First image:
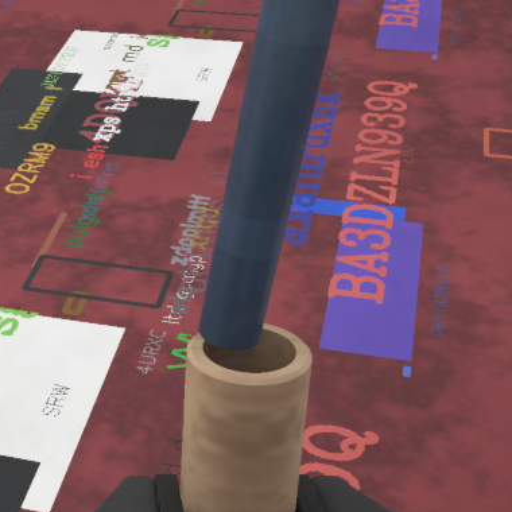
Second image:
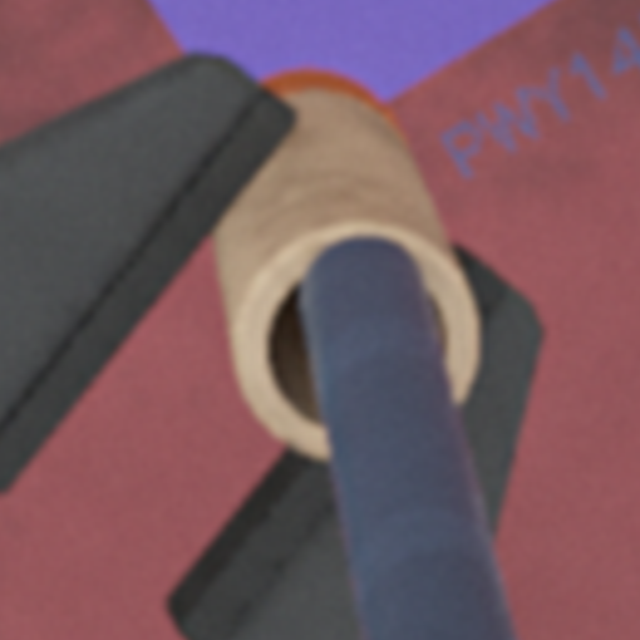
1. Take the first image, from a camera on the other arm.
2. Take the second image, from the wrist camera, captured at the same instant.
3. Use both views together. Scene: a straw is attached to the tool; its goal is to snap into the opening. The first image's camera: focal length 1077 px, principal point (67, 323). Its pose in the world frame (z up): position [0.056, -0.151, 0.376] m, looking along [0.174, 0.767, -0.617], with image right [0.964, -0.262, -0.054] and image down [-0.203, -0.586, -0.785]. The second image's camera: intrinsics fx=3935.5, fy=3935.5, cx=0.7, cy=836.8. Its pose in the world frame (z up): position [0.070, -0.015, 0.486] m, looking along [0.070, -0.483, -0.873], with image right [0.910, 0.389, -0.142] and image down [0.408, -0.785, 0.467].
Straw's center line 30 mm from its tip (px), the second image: (427, 584)
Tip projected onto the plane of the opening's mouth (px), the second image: (361, 289)

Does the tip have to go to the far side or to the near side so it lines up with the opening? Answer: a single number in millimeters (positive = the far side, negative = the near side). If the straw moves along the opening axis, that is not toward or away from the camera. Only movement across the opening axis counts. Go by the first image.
-1.9

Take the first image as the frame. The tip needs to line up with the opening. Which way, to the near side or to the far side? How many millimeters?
Near side, 1.9 mm
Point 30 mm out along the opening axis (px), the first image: (274, 21)
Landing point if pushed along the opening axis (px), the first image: (228, 337)
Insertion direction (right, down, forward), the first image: [0.01, 0.88, 0.48]
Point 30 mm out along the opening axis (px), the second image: (414, 542)

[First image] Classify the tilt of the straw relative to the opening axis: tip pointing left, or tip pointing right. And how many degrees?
Left, 6.8 deg
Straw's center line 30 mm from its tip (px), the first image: (296, 20)
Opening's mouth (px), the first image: (249, 349)
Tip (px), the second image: (362, 292)
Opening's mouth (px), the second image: (356, 346)

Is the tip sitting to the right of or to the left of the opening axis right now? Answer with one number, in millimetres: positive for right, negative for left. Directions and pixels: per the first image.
-2.0

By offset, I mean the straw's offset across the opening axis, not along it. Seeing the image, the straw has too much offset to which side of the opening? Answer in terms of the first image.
The left
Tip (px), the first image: (229, 332)

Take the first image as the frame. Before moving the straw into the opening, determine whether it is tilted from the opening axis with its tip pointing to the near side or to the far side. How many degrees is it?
Far side, 5.0 deg

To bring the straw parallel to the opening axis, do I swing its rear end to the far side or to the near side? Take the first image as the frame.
Far side
